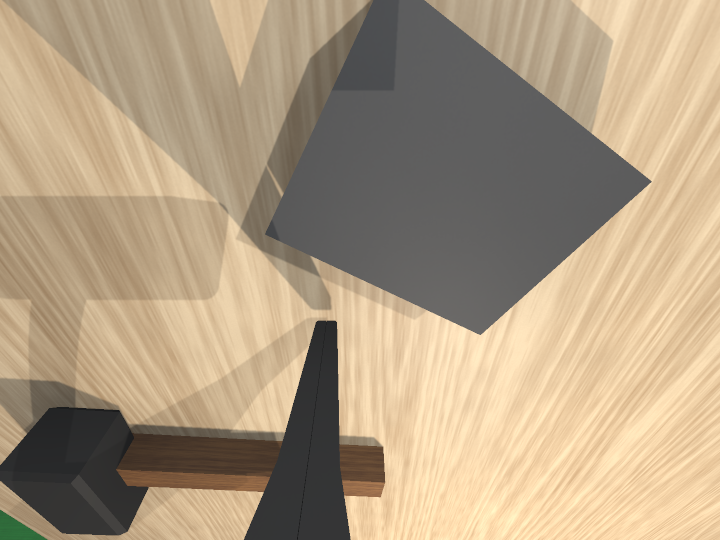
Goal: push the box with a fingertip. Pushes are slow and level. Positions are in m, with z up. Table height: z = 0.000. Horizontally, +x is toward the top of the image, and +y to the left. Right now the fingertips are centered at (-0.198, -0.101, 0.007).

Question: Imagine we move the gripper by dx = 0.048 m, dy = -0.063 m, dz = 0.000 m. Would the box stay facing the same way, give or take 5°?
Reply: No

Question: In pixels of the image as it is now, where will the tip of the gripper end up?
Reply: (490, 230)

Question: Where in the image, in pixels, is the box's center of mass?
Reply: (437, 189)

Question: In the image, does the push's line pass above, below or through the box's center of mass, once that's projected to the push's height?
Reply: Below it

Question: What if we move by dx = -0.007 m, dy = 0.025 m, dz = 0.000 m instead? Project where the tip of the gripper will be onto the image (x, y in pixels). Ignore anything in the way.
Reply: (273, 334)
